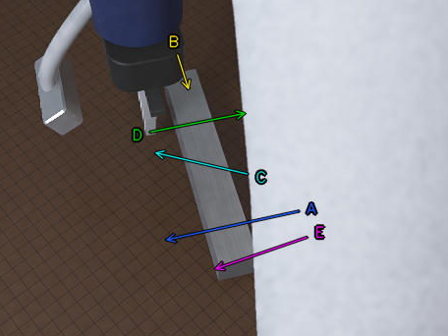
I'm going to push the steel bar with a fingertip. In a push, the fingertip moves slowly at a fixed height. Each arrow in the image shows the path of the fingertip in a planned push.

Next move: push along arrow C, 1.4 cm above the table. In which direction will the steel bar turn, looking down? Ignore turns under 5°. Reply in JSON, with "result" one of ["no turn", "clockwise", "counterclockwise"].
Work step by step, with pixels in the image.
The push goes from (247, 173) to (156, 152).
In the image, it goes mostly left.
The center of mass is at (206, 165).
The push's line passes through the center of mass.
Pushing left, through the center of mass, slides it with almost no turn.
Answer: {"result": "no turn"}
